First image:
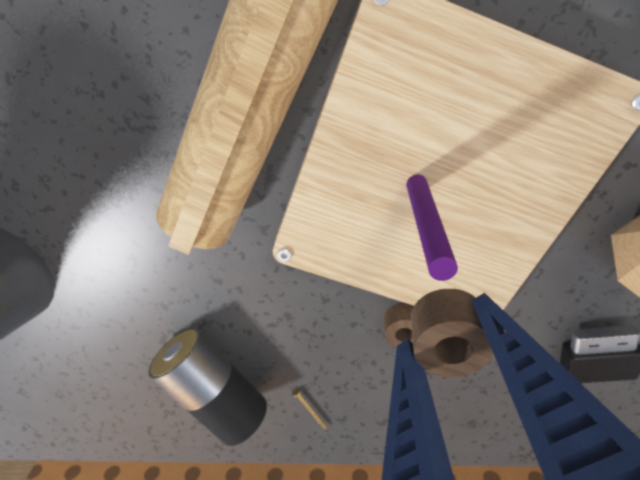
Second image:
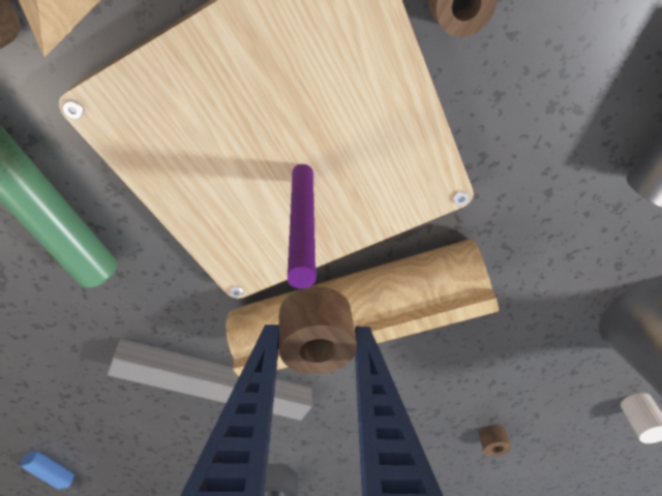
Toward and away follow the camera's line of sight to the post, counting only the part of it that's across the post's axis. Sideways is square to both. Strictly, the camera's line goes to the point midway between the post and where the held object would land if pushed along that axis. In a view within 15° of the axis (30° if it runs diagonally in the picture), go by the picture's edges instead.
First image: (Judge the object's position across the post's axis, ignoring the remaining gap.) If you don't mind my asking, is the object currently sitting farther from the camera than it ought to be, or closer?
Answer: farther
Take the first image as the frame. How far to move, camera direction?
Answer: 3.6 mm toward the camera.
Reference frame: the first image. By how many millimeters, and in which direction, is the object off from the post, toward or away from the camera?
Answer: 3.6 mm away from the camera
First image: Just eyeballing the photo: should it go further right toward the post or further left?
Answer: It should go further right.
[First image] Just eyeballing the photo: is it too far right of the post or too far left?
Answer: It's too far left.
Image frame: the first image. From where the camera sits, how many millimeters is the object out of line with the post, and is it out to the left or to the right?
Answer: 2.7 mm, to the left
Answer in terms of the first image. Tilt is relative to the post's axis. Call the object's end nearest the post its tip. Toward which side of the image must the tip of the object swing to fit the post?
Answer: Left
